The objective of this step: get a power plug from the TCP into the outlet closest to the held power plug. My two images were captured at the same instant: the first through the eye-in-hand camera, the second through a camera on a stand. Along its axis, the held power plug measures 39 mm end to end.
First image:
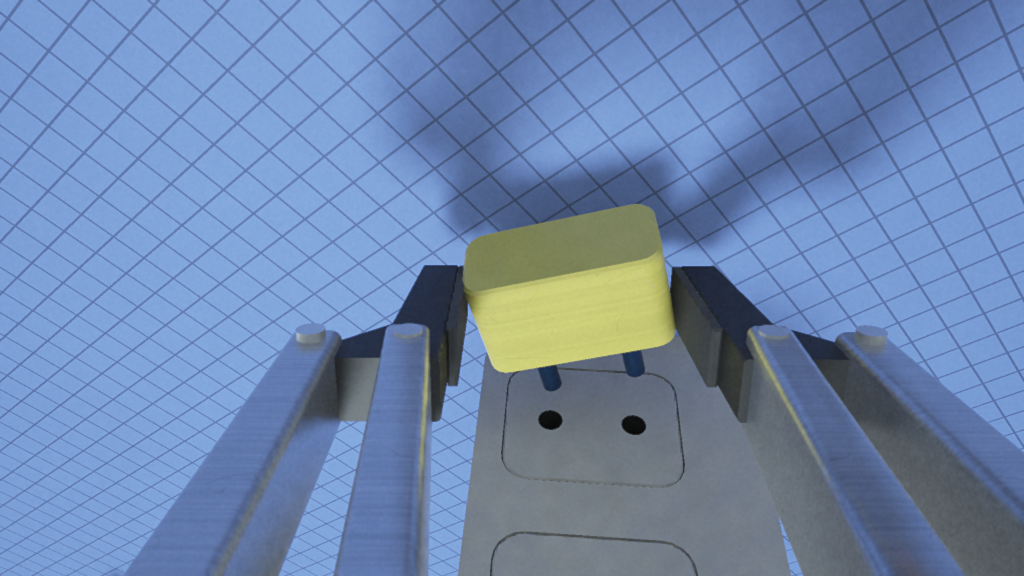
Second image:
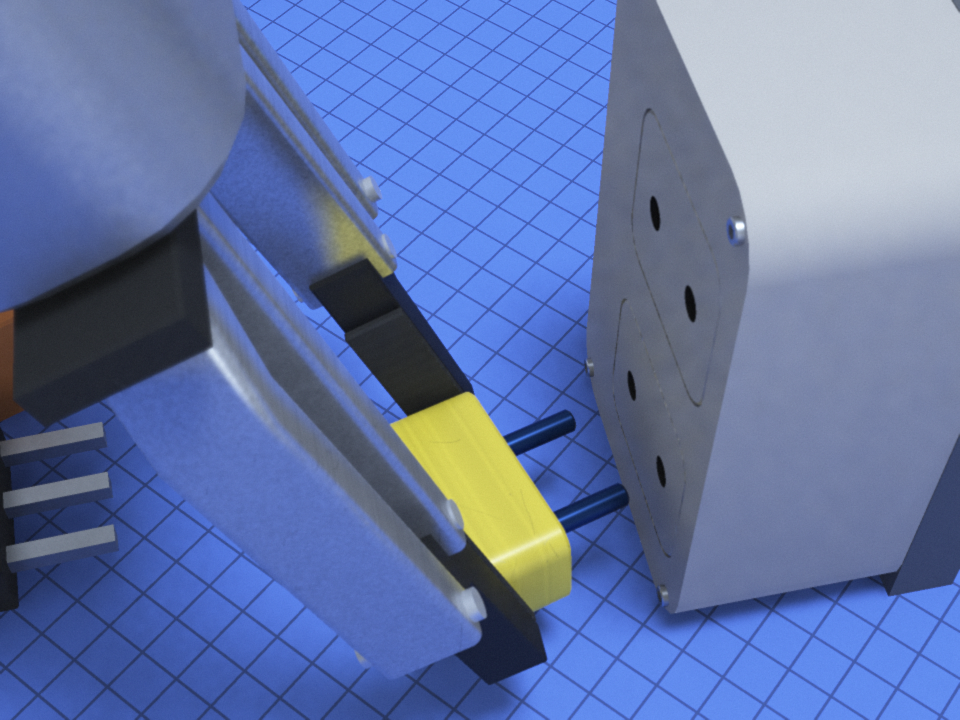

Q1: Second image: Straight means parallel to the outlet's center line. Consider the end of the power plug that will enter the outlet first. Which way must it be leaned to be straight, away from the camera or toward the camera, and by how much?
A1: Toward the camera, 7°
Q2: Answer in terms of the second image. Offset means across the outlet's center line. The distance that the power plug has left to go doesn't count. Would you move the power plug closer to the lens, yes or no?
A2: Yes
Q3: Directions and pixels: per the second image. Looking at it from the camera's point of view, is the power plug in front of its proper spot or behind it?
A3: behind
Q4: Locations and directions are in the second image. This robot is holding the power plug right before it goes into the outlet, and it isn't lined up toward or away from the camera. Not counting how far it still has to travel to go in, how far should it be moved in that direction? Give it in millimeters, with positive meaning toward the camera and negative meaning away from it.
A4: +5 mm
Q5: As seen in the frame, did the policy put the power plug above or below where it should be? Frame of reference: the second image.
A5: Below
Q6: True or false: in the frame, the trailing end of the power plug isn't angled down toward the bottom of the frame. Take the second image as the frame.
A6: False
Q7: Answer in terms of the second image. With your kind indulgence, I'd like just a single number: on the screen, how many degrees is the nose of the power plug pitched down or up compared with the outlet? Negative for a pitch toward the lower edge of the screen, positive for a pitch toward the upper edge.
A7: +13°
